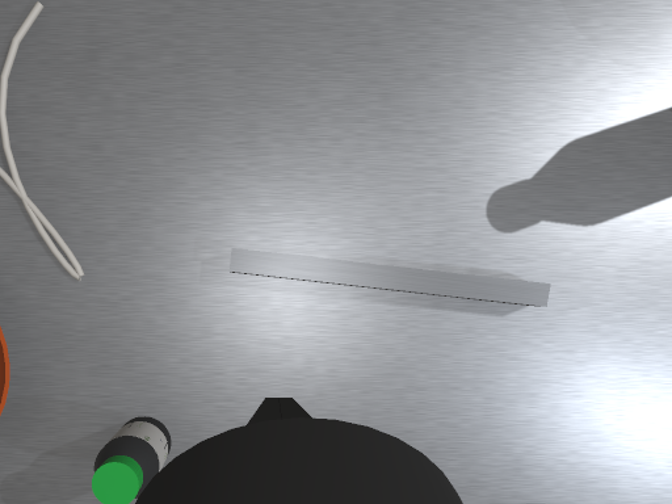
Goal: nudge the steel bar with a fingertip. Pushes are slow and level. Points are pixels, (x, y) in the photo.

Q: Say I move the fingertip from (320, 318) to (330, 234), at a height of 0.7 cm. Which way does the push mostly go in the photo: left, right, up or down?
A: up

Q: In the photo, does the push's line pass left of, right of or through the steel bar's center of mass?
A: Left of it

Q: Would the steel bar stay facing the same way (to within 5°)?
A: No.
